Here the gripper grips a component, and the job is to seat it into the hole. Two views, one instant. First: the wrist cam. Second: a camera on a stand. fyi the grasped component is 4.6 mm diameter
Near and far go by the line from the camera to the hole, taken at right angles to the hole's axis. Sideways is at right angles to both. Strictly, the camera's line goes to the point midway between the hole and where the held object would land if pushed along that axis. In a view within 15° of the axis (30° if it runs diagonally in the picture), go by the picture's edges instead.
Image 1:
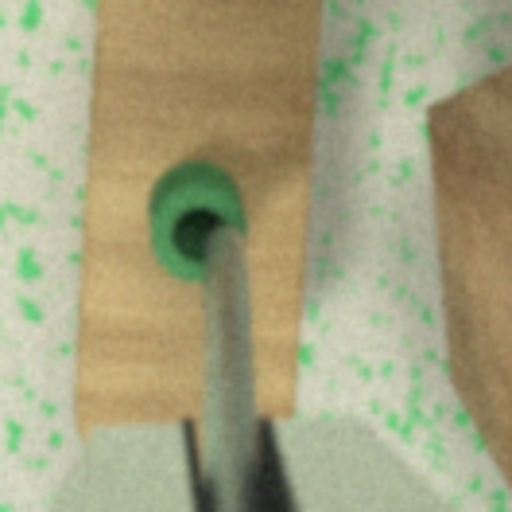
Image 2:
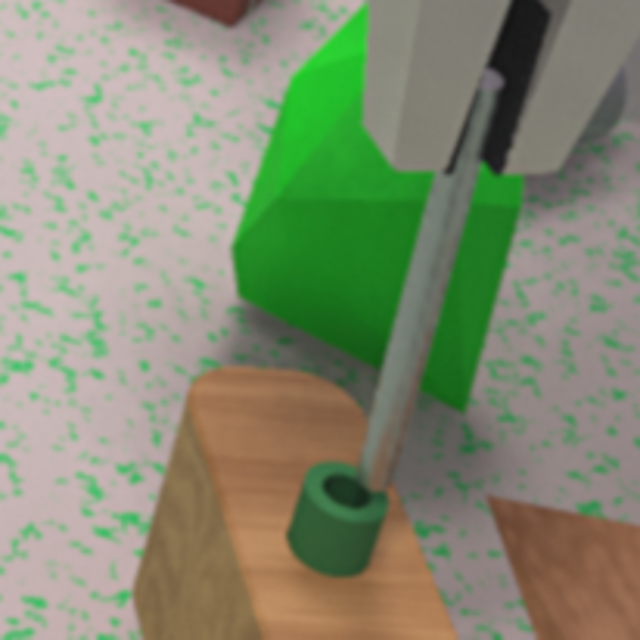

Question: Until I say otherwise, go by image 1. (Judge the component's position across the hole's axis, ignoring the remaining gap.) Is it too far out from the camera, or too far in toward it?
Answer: Too far out from the camera, 1.0 mm.
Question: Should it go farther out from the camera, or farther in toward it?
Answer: Farther in toward the camera, 1.0 mm.
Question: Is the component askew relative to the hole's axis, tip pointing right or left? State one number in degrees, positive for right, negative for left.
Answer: 4
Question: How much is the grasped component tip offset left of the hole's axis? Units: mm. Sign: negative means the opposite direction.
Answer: -2.5
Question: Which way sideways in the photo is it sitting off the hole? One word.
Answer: right
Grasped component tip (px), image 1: [226, 247]
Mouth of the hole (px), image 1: [199, 234]
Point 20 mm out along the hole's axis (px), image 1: [211, 303]
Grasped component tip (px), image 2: [373, 477]
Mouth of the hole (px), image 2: [346, 491]
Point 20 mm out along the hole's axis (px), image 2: [387, 367]
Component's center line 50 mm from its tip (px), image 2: [461, 153]
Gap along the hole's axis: 2.8 mm
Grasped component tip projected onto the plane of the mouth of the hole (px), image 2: [367, 494]
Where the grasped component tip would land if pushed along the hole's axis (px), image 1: [224, 239]
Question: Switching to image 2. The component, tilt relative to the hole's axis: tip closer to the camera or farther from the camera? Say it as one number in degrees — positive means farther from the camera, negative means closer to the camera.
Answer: 3
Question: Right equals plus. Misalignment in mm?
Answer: 2.5 mm
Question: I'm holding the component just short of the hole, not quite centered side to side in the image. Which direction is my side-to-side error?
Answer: Rightward.
